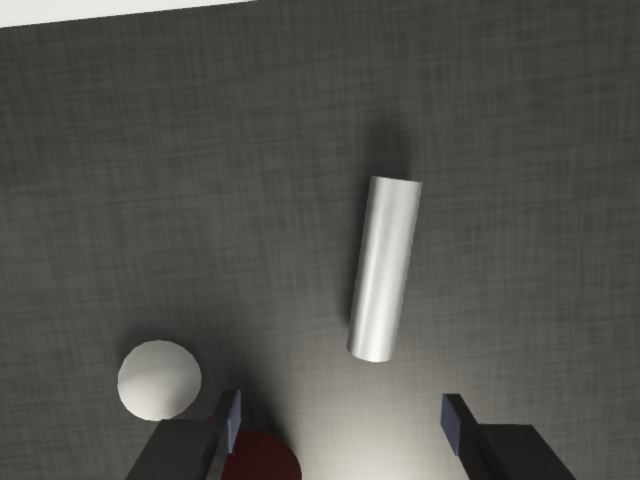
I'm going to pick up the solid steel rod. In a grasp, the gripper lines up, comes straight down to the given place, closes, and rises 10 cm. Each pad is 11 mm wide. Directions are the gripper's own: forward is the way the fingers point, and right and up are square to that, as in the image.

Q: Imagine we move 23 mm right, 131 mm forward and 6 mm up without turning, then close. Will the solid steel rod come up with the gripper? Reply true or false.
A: true
